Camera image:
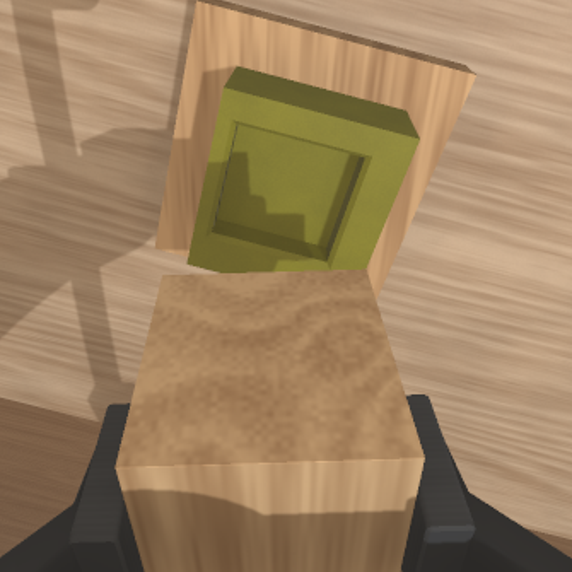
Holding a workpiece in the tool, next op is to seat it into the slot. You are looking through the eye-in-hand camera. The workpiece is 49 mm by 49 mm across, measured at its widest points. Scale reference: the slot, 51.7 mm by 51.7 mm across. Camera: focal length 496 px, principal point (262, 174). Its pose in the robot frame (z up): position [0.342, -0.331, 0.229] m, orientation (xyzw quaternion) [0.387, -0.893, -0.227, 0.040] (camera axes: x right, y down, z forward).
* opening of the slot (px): (283, 199)
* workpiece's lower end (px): (266, 344)
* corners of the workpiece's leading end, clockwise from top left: (162, 274), (366, 268), (353, 402), (183, 408)
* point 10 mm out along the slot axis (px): (282, 211)
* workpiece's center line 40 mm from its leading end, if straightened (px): (246, 499)
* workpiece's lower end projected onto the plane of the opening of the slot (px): (285, 199)
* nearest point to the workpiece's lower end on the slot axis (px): (264, 345)
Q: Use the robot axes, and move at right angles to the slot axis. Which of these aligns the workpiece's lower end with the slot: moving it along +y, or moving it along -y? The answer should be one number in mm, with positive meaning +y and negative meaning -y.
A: 0.6
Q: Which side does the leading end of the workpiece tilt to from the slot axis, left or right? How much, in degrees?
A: left, 7°
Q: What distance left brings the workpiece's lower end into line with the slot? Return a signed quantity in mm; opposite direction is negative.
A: 0.5
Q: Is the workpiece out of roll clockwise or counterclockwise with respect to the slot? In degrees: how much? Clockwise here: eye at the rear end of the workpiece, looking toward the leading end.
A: counterclockwise, 15°
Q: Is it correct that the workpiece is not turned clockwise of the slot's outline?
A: Yes
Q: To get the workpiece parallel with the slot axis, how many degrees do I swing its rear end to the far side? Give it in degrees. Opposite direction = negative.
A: -2
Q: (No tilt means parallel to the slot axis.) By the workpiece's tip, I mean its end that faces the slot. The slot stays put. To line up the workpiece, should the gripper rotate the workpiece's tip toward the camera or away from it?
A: Rotate the tip 2° away from the camera.
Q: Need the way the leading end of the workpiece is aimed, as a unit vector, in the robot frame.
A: [0.12, 0.05, -0.99]
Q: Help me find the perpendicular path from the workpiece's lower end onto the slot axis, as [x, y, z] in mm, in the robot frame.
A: [0.2, 0.6, 0.0]
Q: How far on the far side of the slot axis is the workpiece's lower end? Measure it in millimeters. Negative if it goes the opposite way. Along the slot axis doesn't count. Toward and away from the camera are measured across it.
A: -0.3
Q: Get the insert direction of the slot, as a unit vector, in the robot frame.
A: [0.00, 0.00, -1.00]
